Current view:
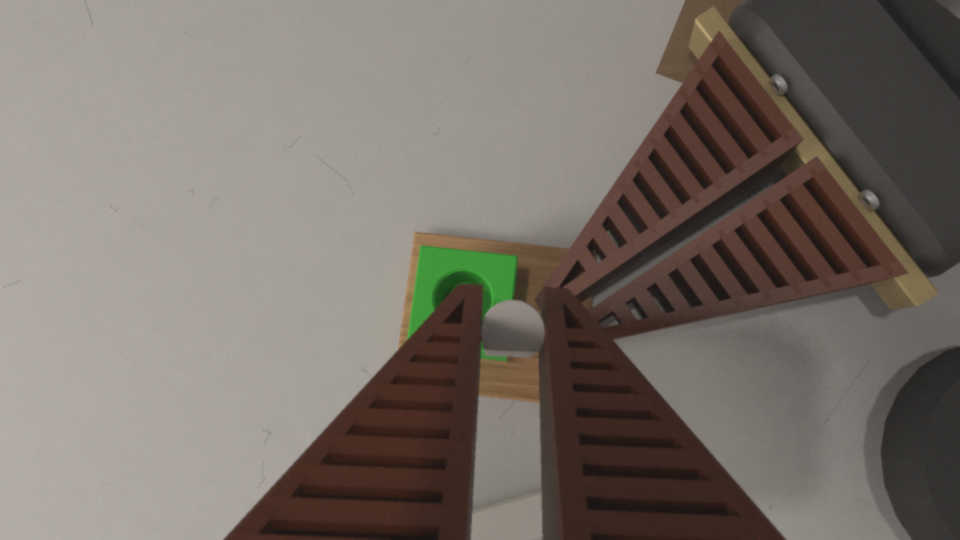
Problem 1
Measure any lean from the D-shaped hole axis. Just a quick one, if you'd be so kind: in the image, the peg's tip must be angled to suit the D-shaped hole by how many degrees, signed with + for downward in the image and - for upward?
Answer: +3°
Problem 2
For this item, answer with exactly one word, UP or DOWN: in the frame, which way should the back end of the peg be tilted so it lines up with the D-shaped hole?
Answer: UP
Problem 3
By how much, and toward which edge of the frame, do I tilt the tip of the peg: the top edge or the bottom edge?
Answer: 3° toward the bottom edge
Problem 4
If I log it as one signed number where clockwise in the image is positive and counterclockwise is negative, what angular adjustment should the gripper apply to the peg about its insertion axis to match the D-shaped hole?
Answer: 4°
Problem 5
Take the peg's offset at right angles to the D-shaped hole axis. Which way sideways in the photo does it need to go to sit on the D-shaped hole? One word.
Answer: left
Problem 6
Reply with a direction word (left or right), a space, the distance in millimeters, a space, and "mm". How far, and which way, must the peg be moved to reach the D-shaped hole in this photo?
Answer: left 11 mm
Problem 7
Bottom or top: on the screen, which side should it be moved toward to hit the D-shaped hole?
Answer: top
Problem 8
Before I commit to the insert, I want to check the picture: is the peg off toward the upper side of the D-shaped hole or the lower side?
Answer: It's off toward the lower side in the picture.
